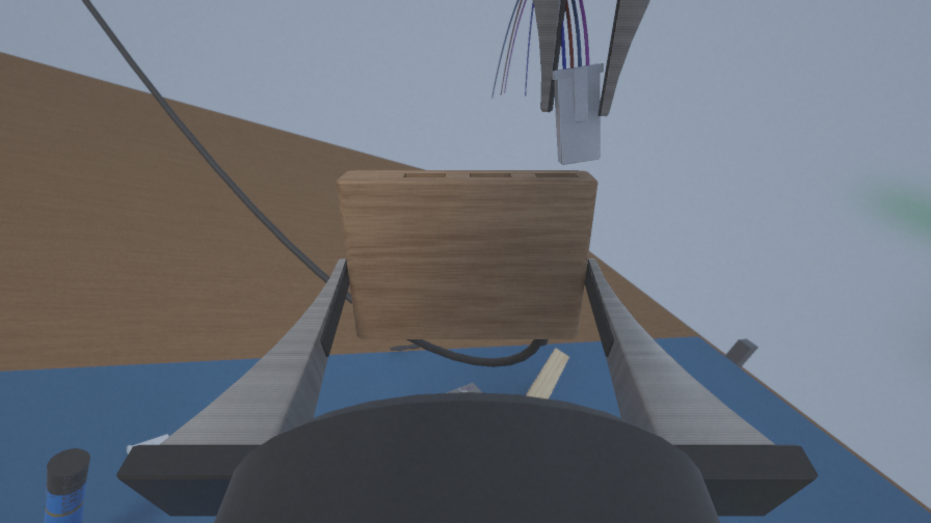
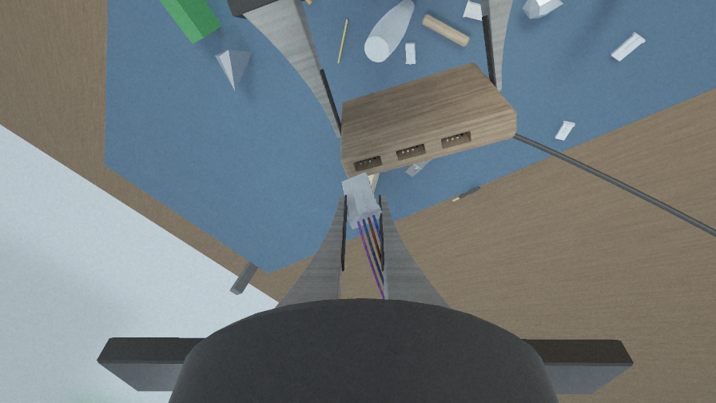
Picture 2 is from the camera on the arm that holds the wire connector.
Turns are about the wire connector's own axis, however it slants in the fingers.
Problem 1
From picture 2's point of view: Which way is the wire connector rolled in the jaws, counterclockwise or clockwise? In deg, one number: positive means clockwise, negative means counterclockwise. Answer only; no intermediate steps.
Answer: -20

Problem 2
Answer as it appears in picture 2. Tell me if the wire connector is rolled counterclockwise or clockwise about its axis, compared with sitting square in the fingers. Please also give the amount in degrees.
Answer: 20° counterclockwise
